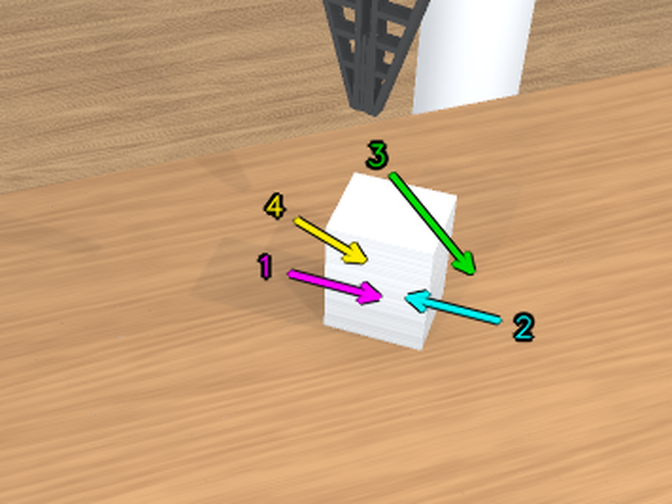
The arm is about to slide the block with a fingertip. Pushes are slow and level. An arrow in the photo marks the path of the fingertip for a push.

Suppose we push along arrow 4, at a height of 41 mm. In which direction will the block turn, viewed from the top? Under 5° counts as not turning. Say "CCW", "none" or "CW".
CCW

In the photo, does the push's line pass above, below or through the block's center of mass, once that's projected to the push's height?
Below it

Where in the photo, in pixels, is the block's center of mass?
(388, 262)

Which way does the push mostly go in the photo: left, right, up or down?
right
